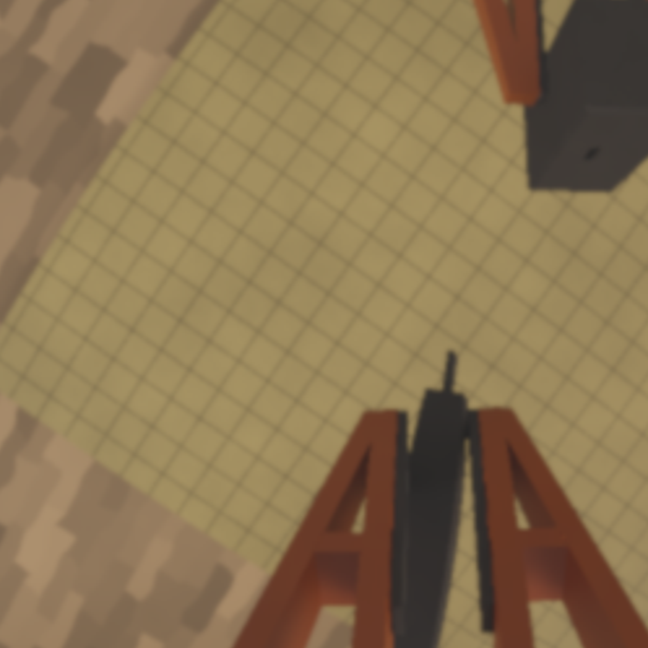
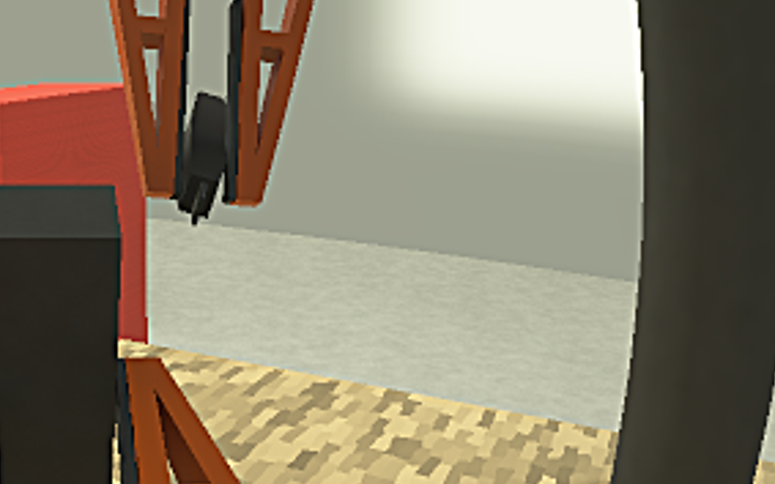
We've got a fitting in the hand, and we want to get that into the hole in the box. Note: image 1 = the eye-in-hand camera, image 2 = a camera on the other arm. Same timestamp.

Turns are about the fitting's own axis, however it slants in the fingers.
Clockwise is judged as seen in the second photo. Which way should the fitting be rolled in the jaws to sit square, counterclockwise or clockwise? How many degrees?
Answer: counterclockwise, 7.1°

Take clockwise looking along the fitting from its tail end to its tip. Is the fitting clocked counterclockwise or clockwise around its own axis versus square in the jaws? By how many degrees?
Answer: counterclockwise, 7.1°
